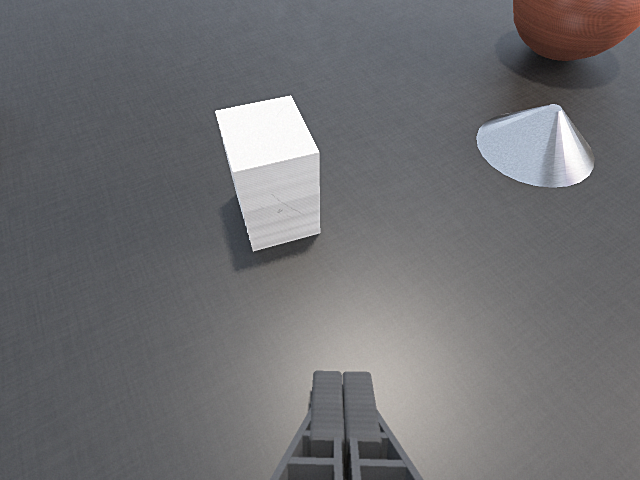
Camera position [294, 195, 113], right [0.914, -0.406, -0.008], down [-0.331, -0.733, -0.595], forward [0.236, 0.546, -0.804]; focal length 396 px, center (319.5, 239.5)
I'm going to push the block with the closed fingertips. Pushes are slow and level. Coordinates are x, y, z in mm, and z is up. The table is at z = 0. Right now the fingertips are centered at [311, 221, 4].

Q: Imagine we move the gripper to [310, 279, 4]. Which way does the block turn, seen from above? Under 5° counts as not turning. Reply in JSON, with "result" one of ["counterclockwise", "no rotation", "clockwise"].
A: {"result": "clockwise"}
